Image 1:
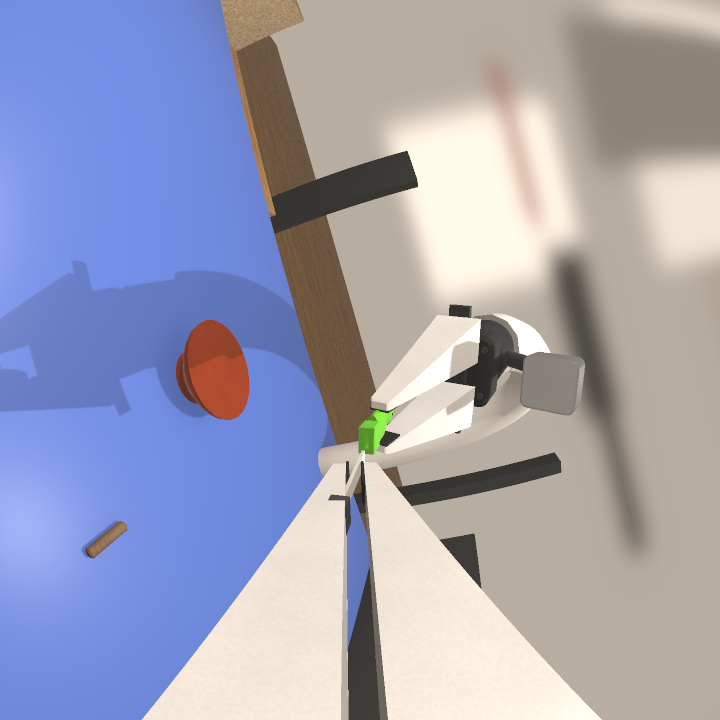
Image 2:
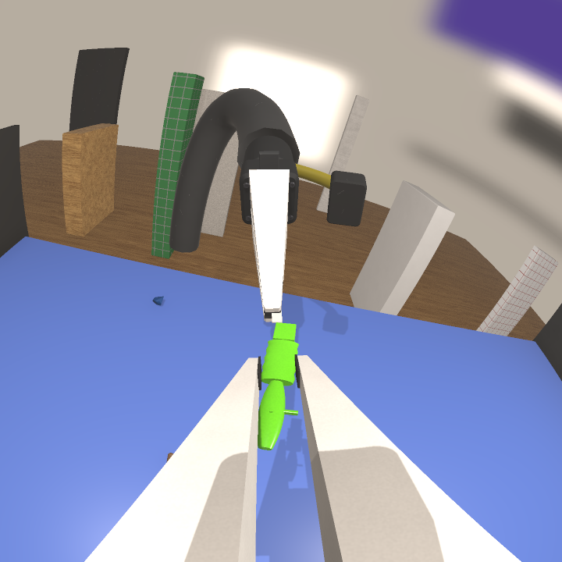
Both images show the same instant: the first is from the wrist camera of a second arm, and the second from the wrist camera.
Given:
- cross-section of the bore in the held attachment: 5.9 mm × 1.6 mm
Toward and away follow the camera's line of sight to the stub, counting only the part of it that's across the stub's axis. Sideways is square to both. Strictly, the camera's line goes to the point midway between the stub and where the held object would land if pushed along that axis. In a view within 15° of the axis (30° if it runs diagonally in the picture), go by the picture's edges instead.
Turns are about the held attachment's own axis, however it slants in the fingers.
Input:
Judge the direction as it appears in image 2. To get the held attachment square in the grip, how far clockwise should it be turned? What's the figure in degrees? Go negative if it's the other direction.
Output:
-3

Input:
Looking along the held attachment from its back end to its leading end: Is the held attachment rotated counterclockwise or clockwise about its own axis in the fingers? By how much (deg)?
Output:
clockwise, 3°
